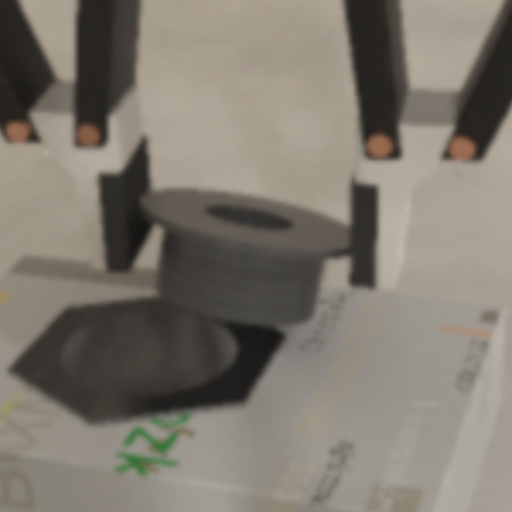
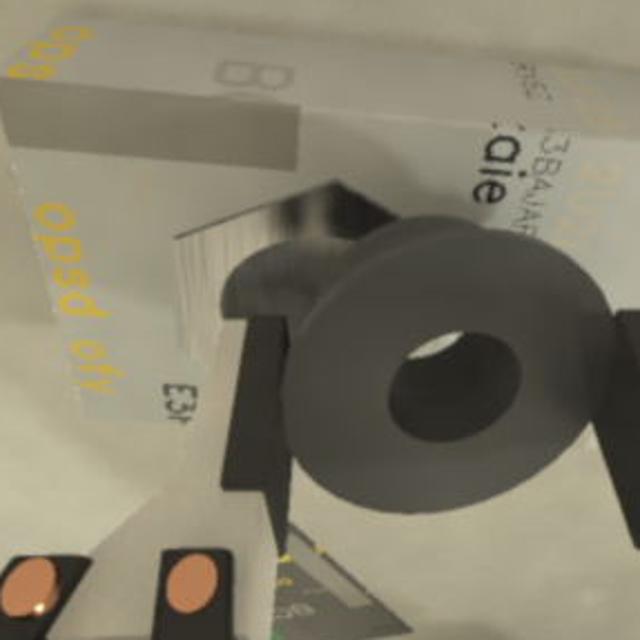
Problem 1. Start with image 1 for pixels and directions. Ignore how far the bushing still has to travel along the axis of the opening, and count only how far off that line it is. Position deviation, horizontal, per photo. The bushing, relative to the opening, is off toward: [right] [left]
Right
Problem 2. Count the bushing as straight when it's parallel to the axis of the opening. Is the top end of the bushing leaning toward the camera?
No
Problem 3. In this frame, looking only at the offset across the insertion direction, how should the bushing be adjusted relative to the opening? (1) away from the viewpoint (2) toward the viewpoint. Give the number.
2
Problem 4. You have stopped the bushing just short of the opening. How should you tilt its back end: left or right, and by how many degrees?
Left, 12.9°
